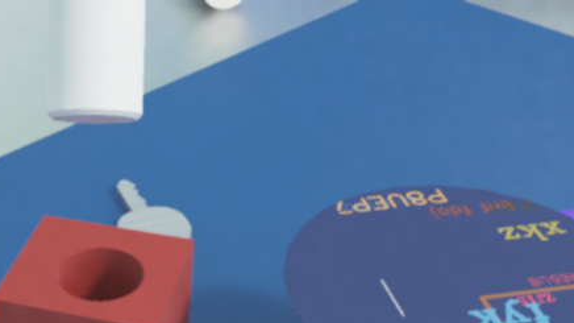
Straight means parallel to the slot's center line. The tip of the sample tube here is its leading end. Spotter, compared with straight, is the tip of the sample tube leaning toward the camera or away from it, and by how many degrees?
Toward the camera, 34°
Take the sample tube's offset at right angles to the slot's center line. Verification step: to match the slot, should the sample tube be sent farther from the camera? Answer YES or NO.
NO
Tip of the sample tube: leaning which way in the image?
Left
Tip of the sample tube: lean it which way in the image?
Right
